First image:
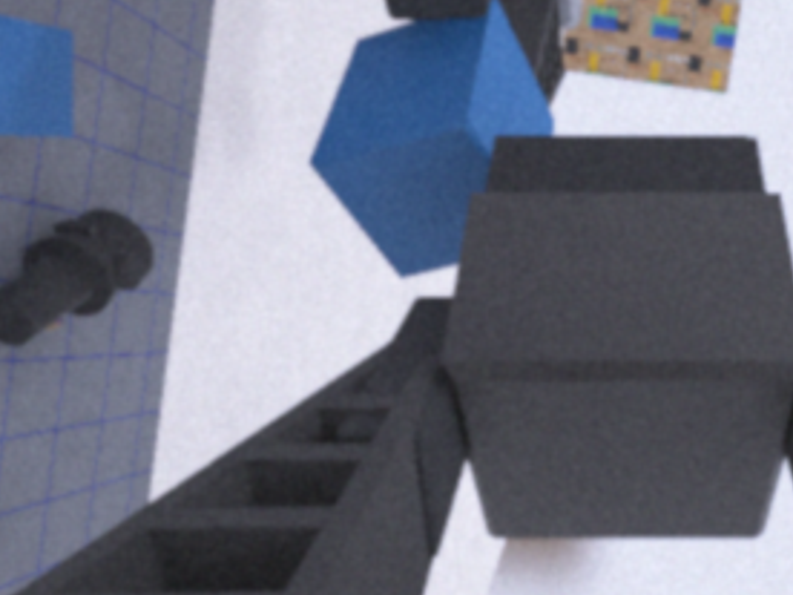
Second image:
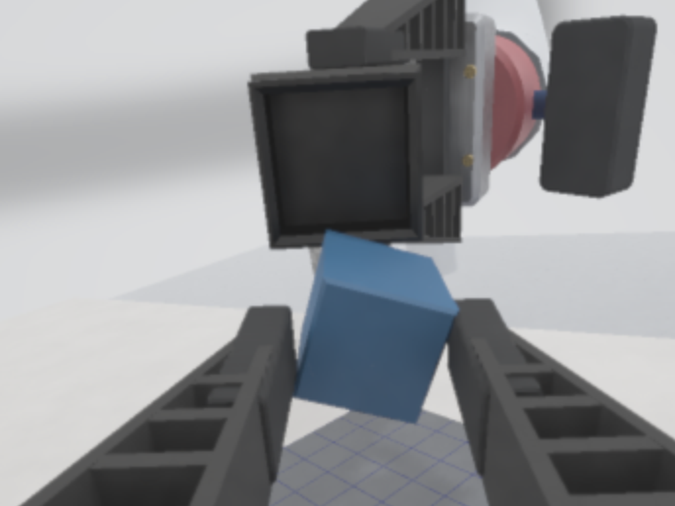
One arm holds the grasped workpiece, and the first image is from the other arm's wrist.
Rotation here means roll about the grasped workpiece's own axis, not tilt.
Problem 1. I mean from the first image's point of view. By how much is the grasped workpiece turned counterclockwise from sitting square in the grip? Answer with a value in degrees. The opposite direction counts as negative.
17.7
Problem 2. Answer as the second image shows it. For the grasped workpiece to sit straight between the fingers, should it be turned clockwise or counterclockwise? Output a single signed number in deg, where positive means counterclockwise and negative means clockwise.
17.7
